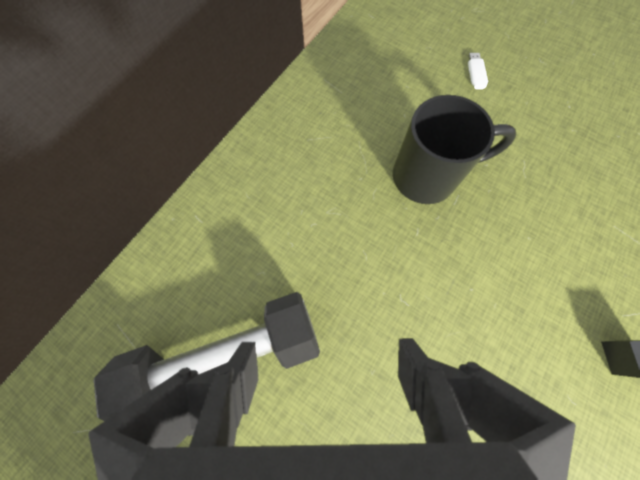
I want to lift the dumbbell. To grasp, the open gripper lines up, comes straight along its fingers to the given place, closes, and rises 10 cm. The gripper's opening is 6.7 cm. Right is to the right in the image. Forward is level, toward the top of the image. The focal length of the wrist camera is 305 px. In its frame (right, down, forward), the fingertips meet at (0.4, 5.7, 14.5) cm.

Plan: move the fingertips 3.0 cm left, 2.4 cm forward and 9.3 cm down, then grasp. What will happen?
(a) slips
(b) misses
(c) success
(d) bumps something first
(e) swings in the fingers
a

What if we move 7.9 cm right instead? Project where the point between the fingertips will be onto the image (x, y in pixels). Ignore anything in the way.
(495, 359)

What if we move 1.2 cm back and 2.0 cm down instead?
(327, 380)

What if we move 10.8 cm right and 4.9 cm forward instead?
(533, 259)

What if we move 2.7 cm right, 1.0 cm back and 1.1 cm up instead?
(390, 384)

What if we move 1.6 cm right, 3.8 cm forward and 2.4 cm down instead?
(353, 288)

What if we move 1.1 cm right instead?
(351, 359)

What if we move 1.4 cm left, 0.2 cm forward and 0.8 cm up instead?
(296, 354)

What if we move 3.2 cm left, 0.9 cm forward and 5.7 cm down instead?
(279, 339)
